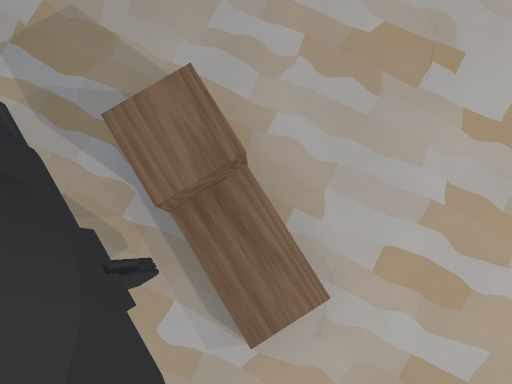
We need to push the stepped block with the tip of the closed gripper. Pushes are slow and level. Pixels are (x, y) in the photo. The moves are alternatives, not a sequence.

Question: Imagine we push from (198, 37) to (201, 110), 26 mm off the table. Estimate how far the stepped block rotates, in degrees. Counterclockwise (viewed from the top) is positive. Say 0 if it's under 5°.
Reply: 0

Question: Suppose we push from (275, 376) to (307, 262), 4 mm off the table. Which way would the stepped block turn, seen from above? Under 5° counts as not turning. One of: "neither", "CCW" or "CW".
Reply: CCW

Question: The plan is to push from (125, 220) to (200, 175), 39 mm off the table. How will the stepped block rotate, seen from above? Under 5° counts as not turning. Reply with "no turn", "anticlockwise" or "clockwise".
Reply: no turn

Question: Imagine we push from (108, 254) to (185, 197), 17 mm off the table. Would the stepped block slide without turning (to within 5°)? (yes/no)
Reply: yes

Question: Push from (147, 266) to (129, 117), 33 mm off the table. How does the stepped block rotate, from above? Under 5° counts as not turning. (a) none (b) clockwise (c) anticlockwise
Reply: b

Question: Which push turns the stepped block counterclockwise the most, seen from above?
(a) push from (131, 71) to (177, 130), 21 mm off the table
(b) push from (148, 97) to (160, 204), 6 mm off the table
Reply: (b)

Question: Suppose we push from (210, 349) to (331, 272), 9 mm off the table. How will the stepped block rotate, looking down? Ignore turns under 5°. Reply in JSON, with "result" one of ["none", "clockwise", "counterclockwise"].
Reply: {"result": "counterclockwise"}

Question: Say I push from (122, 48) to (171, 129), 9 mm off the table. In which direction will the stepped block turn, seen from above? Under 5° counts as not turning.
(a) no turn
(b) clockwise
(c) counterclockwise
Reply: a

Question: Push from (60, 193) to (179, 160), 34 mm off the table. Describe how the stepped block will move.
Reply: It slides, and turns clockwise by about 15° (seen from above).

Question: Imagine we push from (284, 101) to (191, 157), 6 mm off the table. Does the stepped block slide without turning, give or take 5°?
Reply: No.

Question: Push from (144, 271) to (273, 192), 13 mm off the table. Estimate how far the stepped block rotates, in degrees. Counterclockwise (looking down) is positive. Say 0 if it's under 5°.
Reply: 50

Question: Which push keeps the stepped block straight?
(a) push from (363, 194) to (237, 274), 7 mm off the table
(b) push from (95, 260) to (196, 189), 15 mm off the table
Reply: (b)
